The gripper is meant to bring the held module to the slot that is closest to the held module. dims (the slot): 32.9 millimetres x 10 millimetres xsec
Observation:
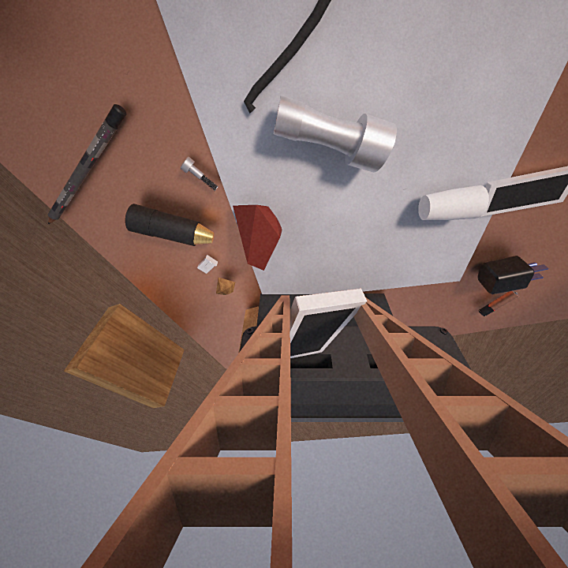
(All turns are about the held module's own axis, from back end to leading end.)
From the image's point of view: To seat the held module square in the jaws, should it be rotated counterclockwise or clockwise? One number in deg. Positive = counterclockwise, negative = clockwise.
-14

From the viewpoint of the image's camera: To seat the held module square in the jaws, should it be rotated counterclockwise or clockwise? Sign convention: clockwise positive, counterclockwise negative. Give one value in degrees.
14
